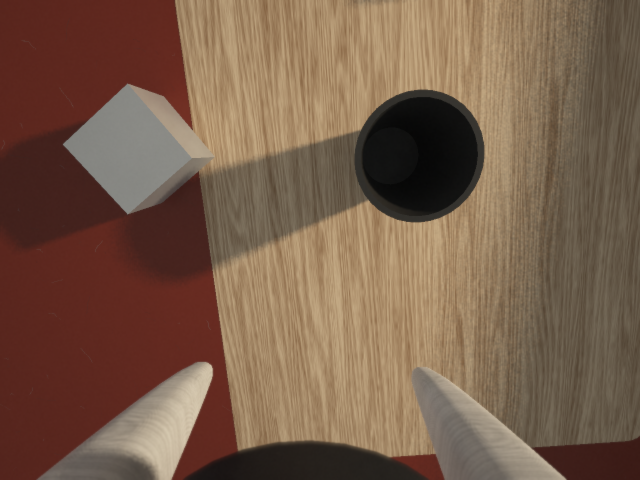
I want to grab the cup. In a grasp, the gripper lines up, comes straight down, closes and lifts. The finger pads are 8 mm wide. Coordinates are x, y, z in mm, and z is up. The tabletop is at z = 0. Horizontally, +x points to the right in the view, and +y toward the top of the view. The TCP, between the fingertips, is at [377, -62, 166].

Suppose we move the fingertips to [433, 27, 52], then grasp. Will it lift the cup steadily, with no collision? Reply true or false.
true
